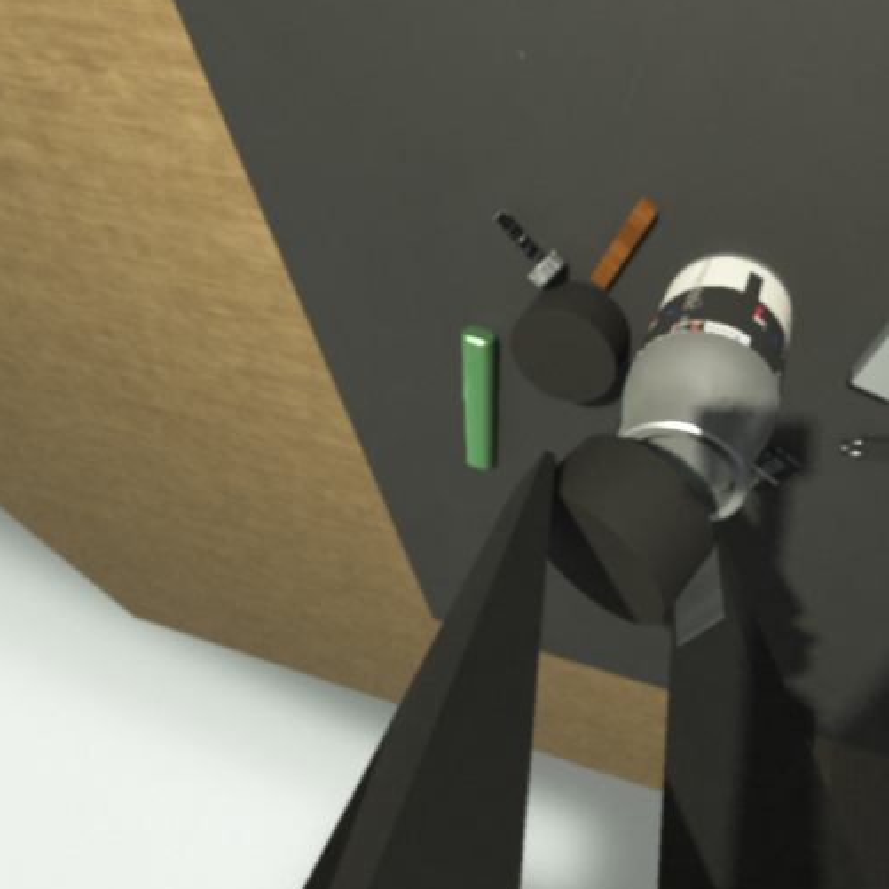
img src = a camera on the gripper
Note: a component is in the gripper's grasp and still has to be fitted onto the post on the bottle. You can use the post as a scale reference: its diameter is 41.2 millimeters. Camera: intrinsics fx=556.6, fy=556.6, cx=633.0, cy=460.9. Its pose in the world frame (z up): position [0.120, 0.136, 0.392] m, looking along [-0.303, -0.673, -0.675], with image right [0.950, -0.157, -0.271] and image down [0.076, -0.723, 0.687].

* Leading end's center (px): (642, 501)
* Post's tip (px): (676, 479)
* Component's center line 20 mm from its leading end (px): (595, 552)
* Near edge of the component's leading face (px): (652, 450)
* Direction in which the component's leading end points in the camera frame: [0.60, -0.61, 0.52]
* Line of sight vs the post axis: 47.8°
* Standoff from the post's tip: 11.8 mm
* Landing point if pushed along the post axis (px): (652, 471)
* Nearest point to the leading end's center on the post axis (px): (666, 509)
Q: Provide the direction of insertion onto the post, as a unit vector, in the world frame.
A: [0.00, 0.00, -1.00]
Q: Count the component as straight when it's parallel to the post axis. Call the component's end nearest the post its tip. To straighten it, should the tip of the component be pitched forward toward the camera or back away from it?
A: The tip should be pitched back away from the camera.
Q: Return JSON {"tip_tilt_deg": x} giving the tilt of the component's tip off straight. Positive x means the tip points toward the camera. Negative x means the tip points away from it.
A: {"tip_tilt_deg": 7.5}
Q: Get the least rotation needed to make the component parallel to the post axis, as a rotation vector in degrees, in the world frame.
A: [0, 21, 0]
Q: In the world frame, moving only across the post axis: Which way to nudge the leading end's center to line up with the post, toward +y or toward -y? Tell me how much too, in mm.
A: -y, 2.2 mm
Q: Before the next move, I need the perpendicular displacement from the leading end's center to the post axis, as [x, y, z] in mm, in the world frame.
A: [6.7, -2.2, 0.0]
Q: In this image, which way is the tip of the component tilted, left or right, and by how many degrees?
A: Right, 20.2 degrees
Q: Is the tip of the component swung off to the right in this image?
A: Yes.
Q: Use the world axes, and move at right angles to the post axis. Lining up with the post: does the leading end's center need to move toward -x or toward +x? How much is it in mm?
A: +x, 6.7 mm
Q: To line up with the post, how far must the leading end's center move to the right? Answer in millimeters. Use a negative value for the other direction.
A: 7.0
